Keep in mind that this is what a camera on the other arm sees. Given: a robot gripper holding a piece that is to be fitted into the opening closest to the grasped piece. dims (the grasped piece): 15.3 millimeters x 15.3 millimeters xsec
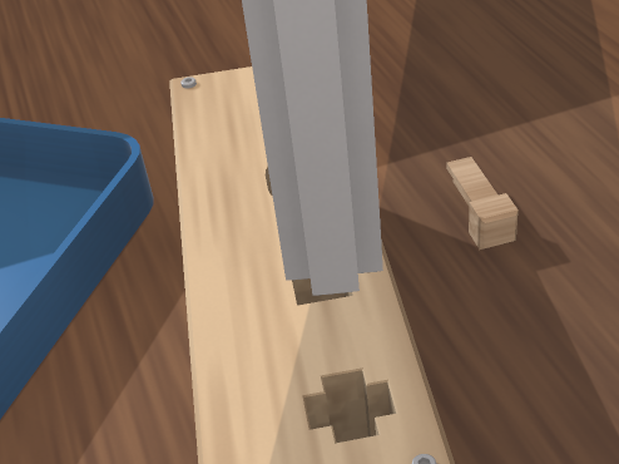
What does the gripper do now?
Roll the piece 6° counterclockwise, as seen from its tail end. Move the piece 1 mm towards the camera. Then push it straight in.
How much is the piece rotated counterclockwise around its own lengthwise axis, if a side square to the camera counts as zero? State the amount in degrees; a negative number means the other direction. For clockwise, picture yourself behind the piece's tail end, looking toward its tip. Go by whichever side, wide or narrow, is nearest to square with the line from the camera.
-1
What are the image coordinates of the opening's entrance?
x=349, y=404
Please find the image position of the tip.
x=333, y=264
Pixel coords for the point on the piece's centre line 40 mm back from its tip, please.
x=308, y=37
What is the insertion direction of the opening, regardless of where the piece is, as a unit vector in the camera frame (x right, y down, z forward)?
[0.07, 0.73, 0.67]
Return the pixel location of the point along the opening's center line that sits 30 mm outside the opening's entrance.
x=336, y=285
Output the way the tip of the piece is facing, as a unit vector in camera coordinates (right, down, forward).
[0.07, 0.73, 0.67]
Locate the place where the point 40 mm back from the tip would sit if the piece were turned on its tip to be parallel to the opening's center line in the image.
x=308, y=37
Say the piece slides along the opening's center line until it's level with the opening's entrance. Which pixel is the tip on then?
x=348, y=400
